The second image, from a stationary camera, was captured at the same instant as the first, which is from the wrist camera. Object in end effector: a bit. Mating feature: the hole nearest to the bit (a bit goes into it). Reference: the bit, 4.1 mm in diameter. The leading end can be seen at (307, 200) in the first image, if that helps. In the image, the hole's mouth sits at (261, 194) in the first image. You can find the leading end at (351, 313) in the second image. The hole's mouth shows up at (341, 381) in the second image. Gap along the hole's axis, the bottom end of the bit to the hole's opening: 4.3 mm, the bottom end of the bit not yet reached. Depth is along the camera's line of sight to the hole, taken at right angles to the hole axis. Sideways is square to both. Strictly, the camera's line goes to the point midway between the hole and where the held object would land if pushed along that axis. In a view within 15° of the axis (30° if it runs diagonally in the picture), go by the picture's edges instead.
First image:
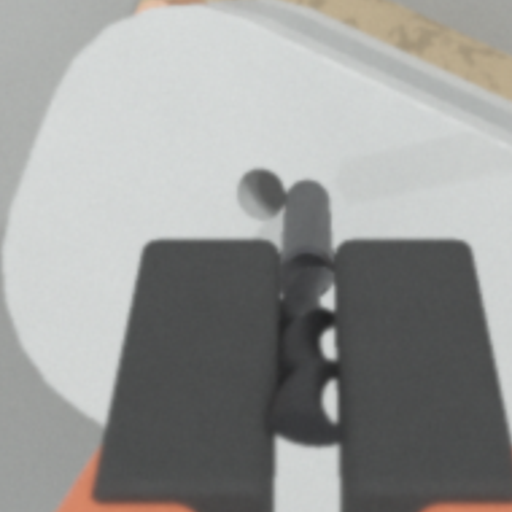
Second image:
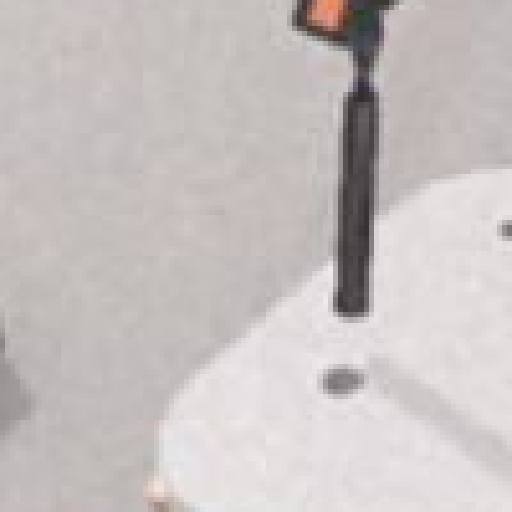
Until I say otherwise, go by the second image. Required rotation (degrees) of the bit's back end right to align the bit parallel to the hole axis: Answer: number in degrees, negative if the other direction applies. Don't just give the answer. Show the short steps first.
Leading end at (351, 313)
30 mm back along its center line: (363, 57)
If it were straight, that would be at (324, 101)
The difference has a component of 45.7 px right
At about 9.29 px/mm, that's 45.7 / 9.29 = 4.9 mm
Its back end leans asin(4.9 / 30) = 9° that way, so its leading end points left
Answer: -9
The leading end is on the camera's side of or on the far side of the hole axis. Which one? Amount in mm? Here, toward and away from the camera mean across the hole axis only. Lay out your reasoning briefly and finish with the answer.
The second image: leading end at (351, 313), hole at (341, 381)
The first image: leading end at (307, 200), hole at (261, 194)
Let g be the gap along the axis, d the offset away from the second image's camera, and s the offset to the right in the second image
s ≈ 2.0 mm
In the second image it looks 7.1 mm out along the axis: 0.74 g + 0.67 d = 7.1
In the first image it looks -3.5 mm out along the axis: 0.4 g - 0.92 d + 0.03 s = -3.5
Solving: g = 4.4 mm, d = 5.8 mm
Answer: far side, 5.8 mm
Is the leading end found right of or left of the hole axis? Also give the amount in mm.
right, 2.0 mm
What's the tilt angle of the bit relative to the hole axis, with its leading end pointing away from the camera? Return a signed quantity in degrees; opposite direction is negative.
-17
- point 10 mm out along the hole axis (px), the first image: (219, 213)
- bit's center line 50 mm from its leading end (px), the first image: (307, 386)
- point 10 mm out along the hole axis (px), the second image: (332, 312)
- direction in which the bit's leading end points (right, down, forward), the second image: [-0.06, 0.98, 0.20]
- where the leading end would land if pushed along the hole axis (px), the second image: (355, 342)
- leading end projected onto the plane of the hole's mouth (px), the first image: (322, 193)
